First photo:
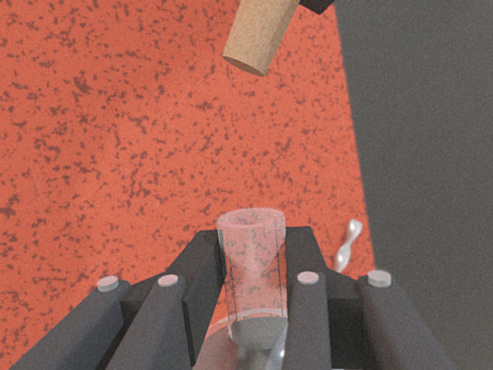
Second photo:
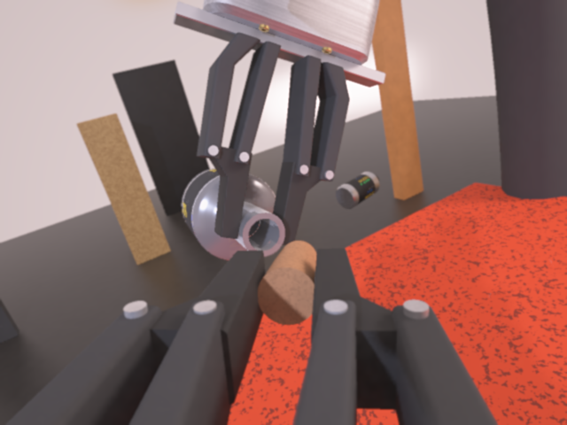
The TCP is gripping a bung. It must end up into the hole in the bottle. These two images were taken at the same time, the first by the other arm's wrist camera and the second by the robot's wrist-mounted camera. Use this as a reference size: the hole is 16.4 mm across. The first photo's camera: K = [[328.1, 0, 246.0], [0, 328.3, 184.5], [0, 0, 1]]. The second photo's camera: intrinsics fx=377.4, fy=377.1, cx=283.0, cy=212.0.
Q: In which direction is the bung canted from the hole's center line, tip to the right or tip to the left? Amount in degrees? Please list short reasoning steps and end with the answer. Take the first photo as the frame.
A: Tip at [243, 66]
10 mm back along its center line: [256, 34]
If it were straight, that would be at [240, 31]
The difference has a component of 16.2 px to the right
At about 3.41 px/mm, that's 16.2 / 3.41 = 4.8 mm
Its rear end leans asin(4.8 / 10) = 29° that way, so its tip points to the left
So: 29 deg left

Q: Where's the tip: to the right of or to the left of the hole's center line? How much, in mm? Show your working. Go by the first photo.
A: Tip at [243, 66], hole at [250, 216]
Gap along the axis ≈ 46.8 mm
Pushed straight in, it lands at [256, 217]
Its miss has a component of 6.1 px to the right
Scale that way ≈ 3.05 px/mm
Offset = 6.1 / 3.05 = 2.0 mm
So: 2.0 mm right

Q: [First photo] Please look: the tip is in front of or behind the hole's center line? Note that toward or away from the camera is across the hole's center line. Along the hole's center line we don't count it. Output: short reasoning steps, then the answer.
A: The first photo: tip at [243, 66], hole at [250, 216]
The second photo: tip at [298, 258], hole at [264, 234]
Let g be the gap along the axis, d the offset away from the first photo's camera, and s the offset to the right in the first photo
s ≈ 2.0 mm
In the first photo it looks 44.6 mm out along the axis: 0.96 g + 0.28 d = 44.6
In the second photo it looks 0.3 mm across the axis (down is positive): 0.85 d + 0.52 s = 0.3
Solving: g = 46.7 mm, d = -0.9 mm
So: in front

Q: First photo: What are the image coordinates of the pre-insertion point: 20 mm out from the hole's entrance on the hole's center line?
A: [244, 156]

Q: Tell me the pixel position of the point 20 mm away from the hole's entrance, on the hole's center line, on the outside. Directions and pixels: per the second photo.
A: [278, 244]

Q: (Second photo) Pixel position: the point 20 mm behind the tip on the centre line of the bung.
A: [293, 274]

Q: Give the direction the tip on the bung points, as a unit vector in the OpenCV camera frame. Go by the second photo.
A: [0.12, -0.14, 0.98]

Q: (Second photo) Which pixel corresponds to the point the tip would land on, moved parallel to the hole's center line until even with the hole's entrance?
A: [260, 232]

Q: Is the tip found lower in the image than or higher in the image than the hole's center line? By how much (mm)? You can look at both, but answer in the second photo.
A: 1.1 mm higher

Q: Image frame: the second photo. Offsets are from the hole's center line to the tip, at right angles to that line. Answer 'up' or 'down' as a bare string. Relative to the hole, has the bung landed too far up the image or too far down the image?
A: up

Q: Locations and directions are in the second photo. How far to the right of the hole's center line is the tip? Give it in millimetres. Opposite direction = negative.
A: -1.9
